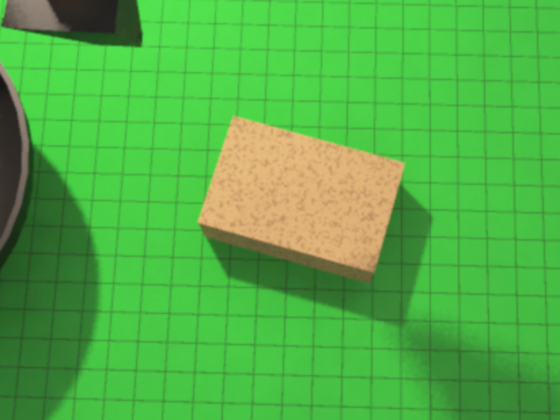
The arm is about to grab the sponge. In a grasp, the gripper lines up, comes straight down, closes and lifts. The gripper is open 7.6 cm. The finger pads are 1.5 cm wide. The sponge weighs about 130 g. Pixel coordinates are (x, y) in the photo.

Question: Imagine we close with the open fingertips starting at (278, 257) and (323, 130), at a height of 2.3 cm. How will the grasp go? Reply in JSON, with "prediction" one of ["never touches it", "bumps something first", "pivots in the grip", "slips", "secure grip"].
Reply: {"prediction": "secure grip"}
